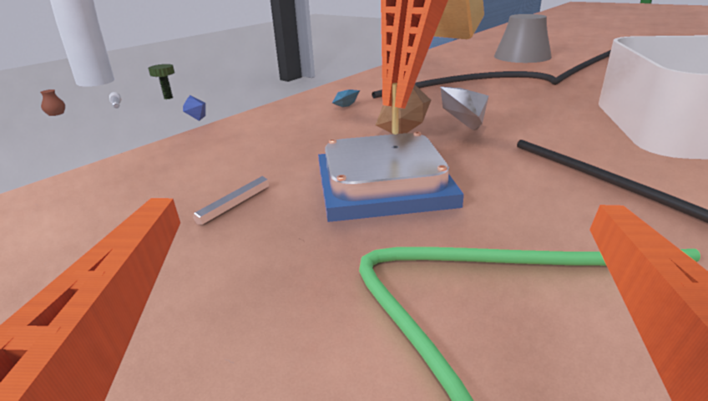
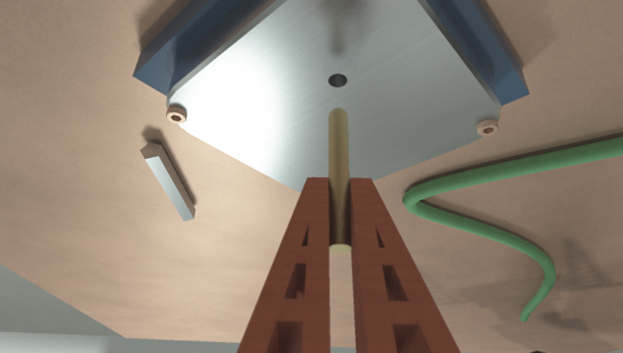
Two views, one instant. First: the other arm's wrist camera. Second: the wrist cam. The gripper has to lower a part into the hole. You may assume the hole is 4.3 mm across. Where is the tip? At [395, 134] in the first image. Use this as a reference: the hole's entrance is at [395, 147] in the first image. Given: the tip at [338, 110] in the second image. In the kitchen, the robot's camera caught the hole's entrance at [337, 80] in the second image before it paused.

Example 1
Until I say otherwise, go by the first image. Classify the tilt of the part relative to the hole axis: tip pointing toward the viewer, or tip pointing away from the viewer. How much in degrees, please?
0°
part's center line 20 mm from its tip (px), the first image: [395, 101]
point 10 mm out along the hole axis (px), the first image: [395, 131]
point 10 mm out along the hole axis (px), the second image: [338, 116]
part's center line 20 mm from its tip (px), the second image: [339, 194]
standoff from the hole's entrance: 8.4 mm
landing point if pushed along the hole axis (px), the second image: [337, 80]
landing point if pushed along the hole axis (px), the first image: [395, 147]
